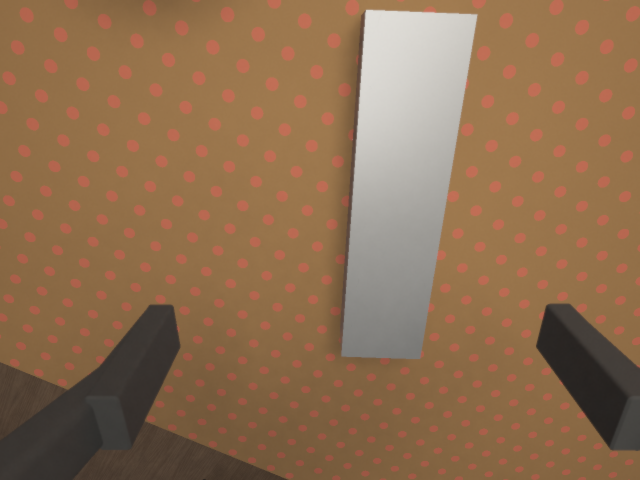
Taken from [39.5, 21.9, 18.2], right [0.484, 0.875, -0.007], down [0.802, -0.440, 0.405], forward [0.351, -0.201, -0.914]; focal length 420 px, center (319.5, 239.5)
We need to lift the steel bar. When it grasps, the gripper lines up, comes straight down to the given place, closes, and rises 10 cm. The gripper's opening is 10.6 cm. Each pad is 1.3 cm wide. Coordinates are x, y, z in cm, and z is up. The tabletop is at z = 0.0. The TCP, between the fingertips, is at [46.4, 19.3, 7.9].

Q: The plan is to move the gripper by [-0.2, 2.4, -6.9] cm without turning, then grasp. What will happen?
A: It's held firmly, and lifts cleanly.

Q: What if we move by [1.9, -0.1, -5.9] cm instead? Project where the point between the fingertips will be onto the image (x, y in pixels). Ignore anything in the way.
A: [366, 279]

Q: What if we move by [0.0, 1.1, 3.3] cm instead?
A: [415, 397]

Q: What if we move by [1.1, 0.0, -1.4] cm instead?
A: [369, 324]

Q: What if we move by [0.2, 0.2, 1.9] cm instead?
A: [375, 374]
